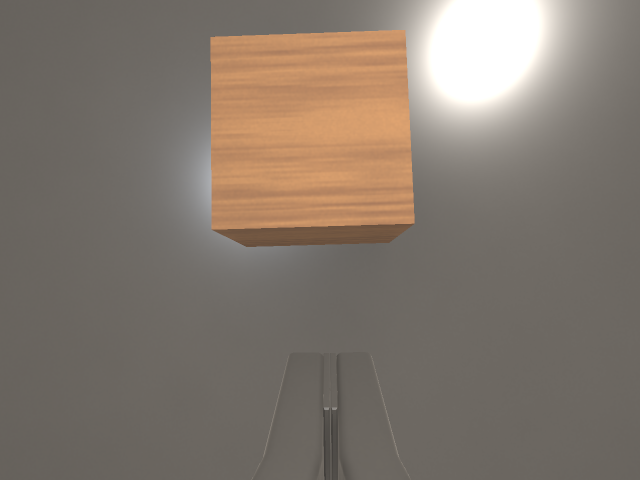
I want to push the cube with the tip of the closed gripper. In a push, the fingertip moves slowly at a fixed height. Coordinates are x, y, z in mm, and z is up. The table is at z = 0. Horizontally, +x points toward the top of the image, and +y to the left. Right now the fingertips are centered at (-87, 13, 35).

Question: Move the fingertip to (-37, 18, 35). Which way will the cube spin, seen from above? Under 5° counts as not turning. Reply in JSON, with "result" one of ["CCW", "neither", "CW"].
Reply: {"result": "neither"}

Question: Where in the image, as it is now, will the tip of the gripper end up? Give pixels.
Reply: (310, 151)

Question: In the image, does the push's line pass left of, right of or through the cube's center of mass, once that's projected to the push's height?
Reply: Through it
